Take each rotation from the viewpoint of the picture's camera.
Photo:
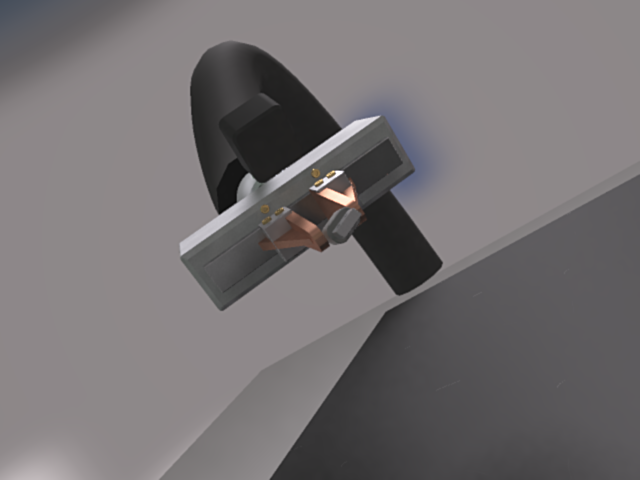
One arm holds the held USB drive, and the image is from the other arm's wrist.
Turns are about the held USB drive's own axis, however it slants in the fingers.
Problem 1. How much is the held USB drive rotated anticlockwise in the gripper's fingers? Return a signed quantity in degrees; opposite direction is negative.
18

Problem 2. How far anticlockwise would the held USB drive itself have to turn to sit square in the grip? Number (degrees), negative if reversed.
-18
